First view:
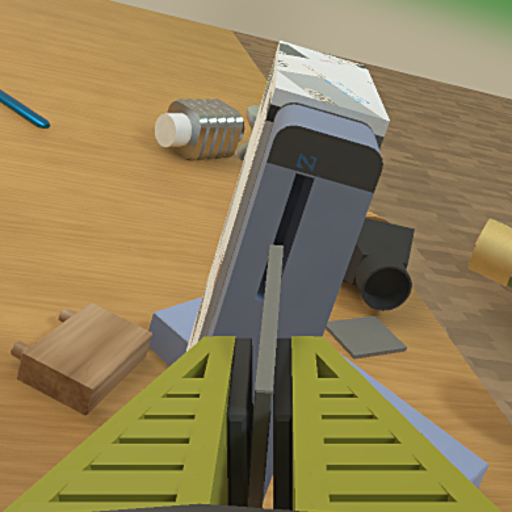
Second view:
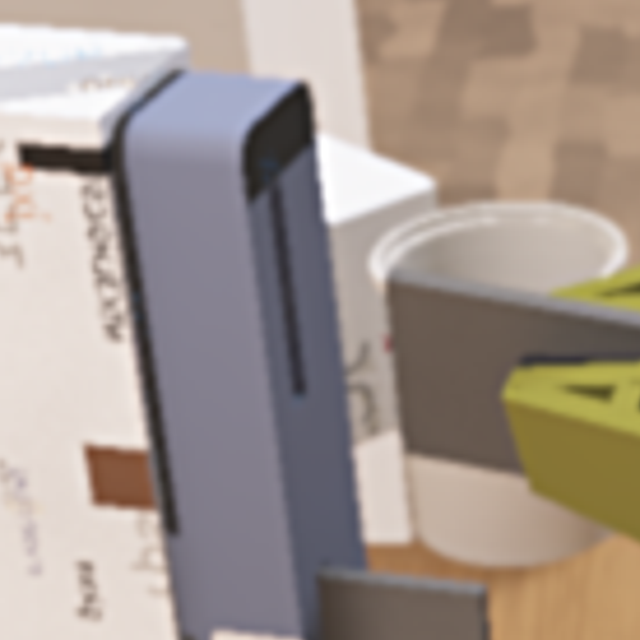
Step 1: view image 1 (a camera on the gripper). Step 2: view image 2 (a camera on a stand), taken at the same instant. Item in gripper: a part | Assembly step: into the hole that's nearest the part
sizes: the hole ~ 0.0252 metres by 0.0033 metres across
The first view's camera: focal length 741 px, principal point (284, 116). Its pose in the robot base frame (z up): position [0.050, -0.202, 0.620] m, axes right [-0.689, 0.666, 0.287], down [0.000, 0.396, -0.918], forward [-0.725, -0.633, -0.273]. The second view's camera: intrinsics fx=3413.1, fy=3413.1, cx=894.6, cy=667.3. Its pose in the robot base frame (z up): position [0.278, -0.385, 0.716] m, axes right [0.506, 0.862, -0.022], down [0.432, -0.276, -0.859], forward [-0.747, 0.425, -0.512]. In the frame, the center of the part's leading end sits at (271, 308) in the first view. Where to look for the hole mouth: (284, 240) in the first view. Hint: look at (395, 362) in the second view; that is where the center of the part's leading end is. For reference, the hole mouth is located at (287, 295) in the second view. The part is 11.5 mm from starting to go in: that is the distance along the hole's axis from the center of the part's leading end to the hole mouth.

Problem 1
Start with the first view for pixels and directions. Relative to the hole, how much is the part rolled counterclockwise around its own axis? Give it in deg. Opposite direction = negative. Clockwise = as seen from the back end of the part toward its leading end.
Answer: 12
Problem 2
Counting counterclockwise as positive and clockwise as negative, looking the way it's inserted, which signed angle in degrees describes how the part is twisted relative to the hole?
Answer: 12°
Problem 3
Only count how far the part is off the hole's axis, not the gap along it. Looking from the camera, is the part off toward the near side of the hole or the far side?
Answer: Far side
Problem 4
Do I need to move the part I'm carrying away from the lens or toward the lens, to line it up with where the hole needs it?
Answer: I need to move it toward the lens.
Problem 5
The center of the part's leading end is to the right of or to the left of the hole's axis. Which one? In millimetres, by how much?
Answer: 1.7 mm left
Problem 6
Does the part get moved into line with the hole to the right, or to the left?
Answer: right
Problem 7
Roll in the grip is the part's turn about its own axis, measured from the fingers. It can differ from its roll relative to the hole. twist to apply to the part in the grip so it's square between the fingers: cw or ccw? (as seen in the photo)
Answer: ccw
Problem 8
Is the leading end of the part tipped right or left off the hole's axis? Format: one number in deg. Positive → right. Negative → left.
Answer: 1
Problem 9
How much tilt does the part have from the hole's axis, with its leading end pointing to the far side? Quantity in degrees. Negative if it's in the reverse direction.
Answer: -6
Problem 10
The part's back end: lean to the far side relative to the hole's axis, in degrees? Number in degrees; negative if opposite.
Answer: 6
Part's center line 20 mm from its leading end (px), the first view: (263, 397)
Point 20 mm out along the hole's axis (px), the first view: (282, 299)
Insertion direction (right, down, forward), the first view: [0.01, -0.28, 0.96]
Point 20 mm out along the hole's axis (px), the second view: (464, 310)
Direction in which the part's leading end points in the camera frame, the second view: [-0.97, -0.19, 0.17]
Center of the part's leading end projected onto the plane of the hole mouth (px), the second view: (294, 352)
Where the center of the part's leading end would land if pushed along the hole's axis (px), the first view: (273, 273)
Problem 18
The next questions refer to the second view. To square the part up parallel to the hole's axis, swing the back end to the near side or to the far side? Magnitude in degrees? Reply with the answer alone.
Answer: 3 deg to the near side
